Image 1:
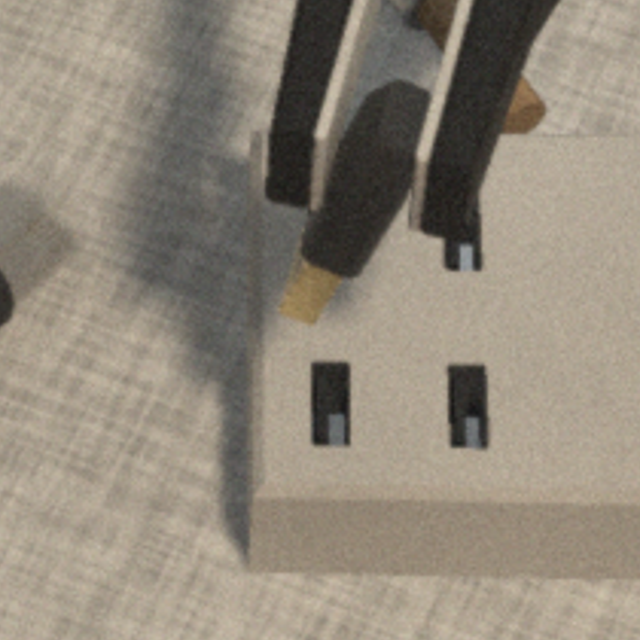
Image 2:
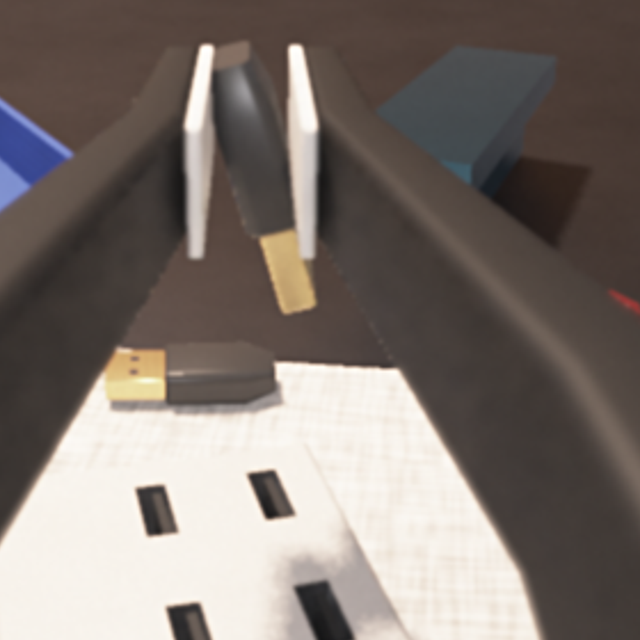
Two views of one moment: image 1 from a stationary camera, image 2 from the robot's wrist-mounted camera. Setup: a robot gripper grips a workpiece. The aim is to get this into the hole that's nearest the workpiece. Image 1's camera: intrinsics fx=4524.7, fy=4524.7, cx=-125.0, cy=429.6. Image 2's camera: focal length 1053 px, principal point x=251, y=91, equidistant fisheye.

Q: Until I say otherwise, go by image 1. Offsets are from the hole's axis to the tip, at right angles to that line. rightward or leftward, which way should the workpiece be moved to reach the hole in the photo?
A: rightward
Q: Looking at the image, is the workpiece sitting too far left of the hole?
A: Yes
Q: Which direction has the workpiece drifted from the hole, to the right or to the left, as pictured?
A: It has drifted to the left.
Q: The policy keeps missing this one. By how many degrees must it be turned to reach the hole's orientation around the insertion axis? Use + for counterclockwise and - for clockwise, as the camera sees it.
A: 14°
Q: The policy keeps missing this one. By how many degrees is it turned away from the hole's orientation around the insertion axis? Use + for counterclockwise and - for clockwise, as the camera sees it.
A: -14°
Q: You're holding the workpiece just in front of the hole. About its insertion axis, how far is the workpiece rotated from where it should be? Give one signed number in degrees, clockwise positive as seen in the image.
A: +14°
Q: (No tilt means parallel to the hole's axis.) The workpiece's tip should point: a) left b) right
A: b
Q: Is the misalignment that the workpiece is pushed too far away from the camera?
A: No
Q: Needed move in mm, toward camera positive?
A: -4.0 mm
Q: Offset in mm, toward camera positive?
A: 4.0 mm
